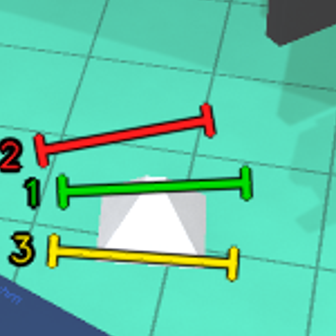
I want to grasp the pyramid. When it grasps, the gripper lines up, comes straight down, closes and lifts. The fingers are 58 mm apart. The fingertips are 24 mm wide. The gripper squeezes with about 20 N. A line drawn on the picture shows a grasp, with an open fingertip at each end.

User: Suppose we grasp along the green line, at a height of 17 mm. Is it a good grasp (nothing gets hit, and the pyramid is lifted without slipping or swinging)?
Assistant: No.
